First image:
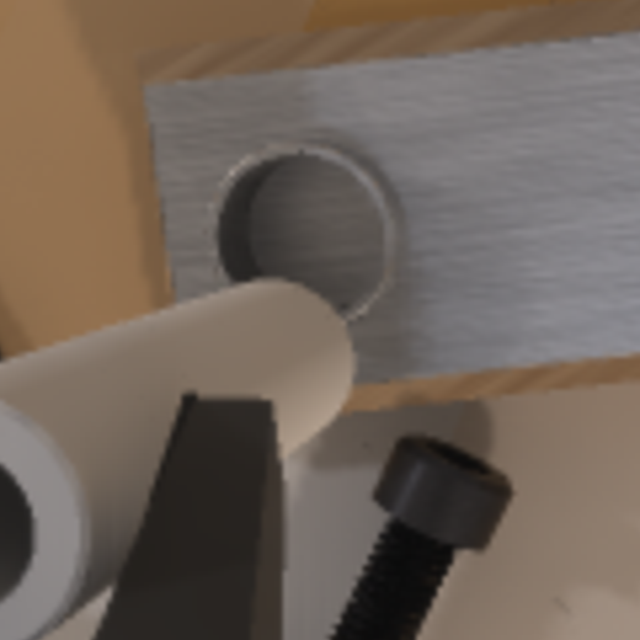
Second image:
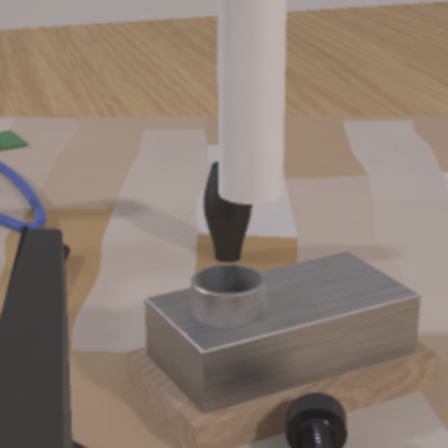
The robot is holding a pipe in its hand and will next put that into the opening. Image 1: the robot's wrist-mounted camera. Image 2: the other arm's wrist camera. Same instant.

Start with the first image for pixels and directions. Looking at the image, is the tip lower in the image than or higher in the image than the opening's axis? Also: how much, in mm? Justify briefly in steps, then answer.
Tip at [271, 362], opening at [300, 237]
Gap along the axis ≈ 33.2 mm
Pushed straight in, it lands at [320, 336]
Its miss has a component of 98.3 px toward the bottom of the picture
Scale that way ≈ 7.81 px/mm
Offset = 98.3 / 7.81 = 12.6 mm
So: lower, 12.6 mm
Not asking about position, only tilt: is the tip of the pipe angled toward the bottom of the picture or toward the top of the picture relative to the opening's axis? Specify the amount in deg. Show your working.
Tip at [271, 362]
50 mm back along its center line: [169, 415]
If it were straight, that would be at [168, 417]
The difference has a component of 2.1 px toward the top of the picture
At about 10.62 px/mm, that's 2.1 / 10.62 = 0.2 mm
Its tail end leans asin(0.2 / 50) = 0° that way
So: 0°
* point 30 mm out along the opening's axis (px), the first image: [254, 250]
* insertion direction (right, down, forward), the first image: [0.00, -0.15, 0.99]
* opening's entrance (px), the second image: [228, 278]
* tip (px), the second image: [250, 192]
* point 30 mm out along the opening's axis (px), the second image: [227, 190]
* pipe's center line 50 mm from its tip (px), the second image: [251, 23]
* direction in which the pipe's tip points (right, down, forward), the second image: [0.01, 0.91, 0.41]
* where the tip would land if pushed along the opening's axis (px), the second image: [250, 293]
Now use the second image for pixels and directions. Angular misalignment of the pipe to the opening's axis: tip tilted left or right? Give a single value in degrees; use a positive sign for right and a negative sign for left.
0
